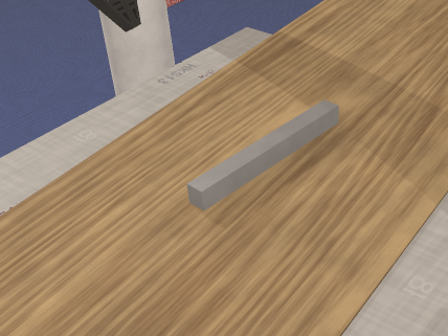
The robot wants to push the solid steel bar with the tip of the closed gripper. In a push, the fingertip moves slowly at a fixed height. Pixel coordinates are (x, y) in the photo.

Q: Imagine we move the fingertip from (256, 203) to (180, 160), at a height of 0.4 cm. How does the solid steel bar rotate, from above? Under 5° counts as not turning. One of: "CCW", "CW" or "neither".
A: CW
